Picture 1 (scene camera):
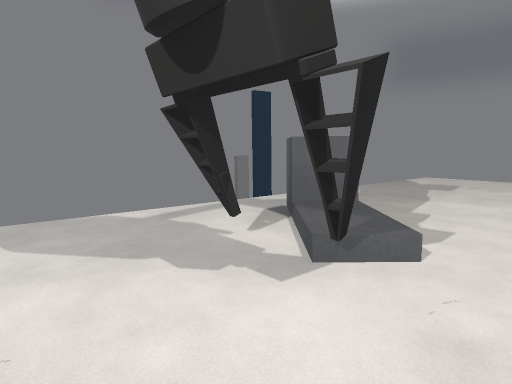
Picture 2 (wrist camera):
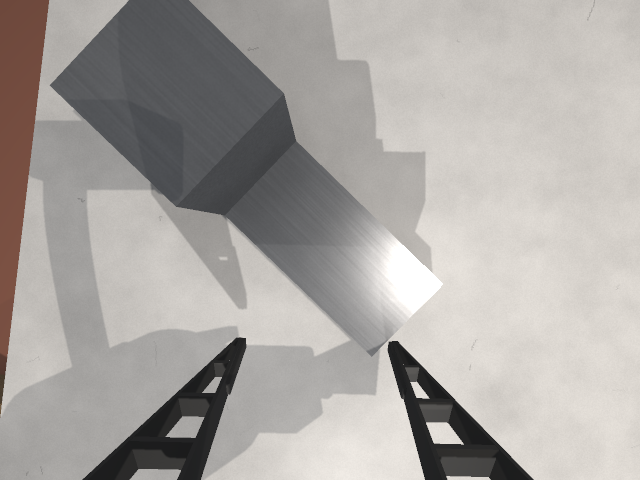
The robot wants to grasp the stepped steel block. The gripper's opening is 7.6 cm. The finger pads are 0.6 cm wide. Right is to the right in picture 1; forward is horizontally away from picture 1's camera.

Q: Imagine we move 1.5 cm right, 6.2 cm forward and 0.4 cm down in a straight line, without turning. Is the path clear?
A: No
